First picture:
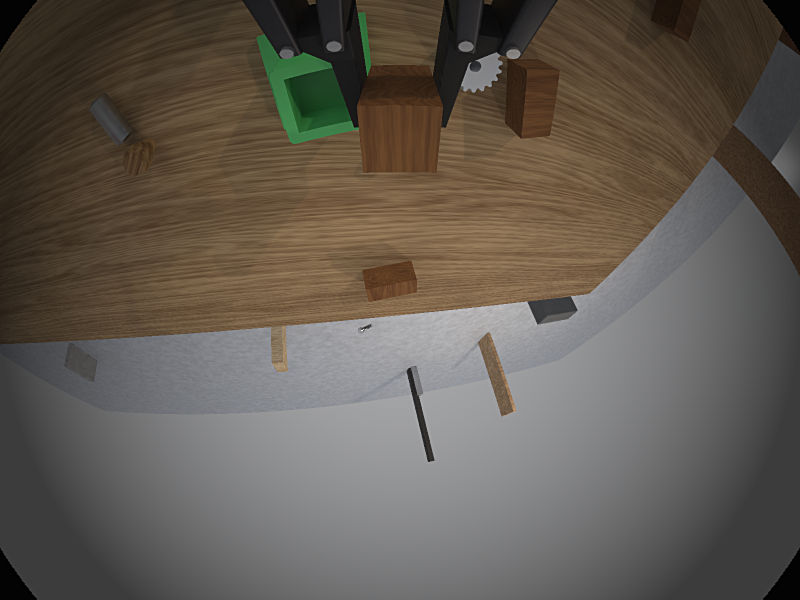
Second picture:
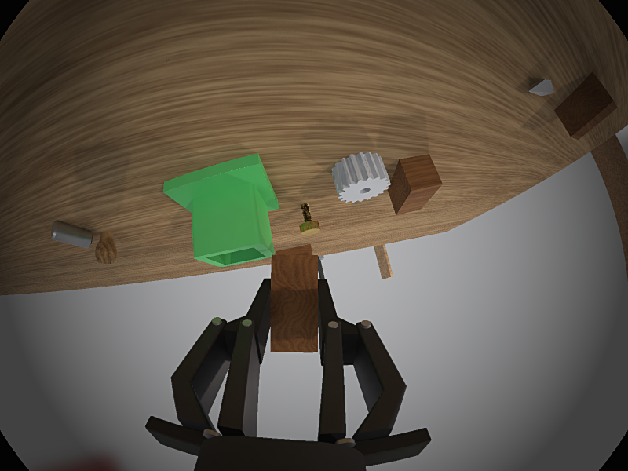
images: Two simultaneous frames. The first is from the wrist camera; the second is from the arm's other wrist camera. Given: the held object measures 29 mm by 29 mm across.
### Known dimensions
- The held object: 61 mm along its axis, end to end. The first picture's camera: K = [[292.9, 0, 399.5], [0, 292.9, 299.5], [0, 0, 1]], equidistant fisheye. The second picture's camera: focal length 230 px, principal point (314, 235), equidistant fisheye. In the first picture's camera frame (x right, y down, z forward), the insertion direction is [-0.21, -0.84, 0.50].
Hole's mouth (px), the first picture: (322, 99)
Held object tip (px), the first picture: (400, 89)
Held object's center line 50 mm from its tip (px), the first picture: (400, 128)
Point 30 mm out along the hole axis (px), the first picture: (322, 119)
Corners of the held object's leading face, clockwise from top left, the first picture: (371, 65), (428, 65), (426, 113), (373, 113)
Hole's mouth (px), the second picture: (237, 257)
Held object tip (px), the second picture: (295, 258)
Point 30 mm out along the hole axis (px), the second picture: (244, 298)
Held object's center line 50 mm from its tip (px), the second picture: (295, 331)
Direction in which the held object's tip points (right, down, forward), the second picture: [0.00, -0.97, 0.26]
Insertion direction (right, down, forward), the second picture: [-0.21, -0.95, 0.25]
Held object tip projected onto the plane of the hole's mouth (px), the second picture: (293, 245)
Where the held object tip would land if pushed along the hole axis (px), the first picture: (396, 84)
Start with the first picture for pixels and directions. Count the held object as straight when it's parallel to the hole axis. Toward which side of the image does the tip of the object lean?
Right
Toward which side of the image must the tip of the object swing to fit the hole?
Left
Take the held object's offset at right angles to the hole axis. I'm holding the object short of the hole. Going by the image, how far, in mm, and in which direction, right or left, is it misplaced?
41 mm, right
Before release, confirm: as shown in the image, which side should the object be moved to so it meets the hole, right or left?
Left
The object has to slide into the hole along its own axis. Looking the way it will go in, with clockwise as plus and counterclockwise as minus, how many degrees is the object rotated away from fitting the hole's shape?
+3°
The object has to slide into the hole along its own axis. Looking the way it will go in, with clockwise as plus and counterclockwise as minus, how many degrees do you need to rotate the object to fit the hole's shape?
-3°
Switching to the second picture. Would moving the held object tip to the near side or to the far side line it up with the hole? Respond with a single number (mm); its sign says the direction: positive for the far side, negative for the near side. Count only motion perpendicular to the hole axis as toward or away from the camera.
9
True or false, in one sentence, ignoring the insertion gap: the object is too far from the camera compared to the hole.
False, it is not too far from the camera.
